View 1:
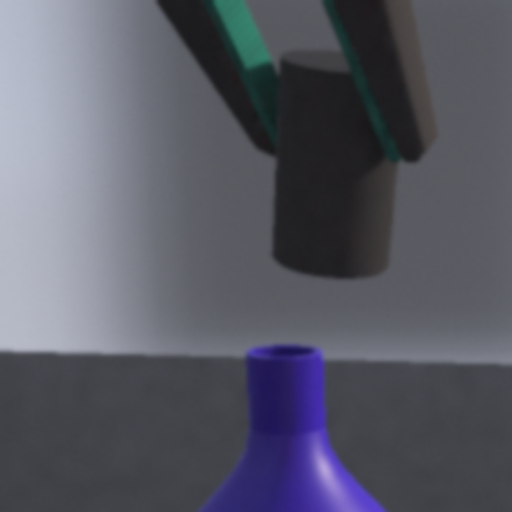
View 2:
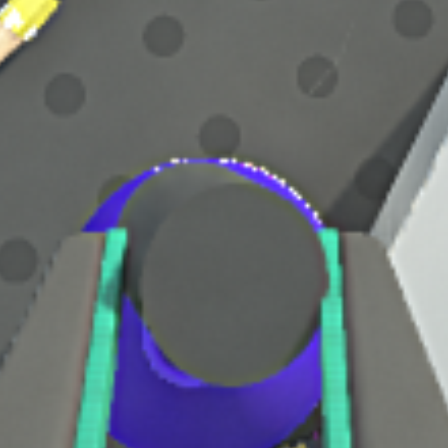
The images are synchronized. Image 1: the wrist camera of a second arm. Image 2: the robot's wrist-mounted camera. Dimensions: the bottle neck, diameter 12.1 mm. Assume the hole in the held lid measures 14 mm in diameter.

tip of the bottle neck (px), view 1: (284,351)
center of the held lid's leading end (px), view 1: (330,260)
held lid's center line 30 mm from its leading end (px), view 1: (343,62)
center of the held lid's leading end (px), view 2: (193,244)
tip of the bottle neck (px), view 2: (191,335)
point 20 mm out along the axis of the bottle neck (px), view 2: (184,353)
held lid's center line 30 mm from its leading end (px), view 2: (236,283)
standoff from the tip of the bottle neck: 12.9 mm
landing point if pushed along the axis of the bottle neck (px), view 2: (197,240)
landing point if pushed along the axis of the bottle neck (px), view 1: (332,341)

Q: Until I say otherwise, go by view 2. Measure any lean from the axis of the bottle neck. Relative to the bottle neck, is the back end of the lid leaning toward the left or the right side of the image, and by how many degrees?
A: Toward the right side, 10.4 degrees

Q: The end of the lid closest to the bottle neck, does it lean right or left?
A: It leans left.

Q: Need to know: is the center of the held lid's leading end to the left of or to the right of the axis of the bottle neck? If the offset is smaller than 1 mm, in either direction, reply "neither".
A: neither

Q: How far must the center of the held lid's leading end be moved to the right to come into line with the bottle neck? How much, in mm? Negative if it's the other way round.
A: -0.5

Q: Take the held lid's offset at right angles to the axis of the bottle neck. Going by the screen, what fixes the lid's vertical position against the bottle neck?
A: Bring it lower

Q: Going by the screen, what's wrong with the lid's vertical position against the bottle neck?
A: It's high

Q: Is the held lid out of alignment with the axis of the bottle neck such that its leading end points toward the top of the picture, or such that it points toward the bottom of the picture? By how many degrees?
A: up, 4.3 degrees

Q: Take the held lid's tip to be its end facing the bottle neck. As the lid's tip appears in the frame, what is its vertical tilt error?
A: Tip tilted up

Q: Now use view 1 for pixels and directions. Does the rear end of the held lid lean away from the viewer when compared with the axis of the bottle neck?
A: no

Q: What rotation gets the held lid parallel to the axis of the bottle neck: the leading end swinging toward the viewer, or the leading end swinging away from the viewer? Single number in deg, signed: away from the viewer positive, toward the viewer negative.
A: -10.2

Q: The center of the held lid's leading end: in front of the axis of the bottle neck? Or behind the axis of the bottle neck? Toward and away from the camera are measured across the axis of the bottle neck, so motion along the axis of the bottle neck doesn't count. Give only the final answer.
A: behind

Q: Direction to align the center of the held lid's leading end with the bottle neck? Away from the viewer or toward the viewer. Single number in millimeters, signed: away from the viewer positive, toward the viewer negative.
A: -7.7
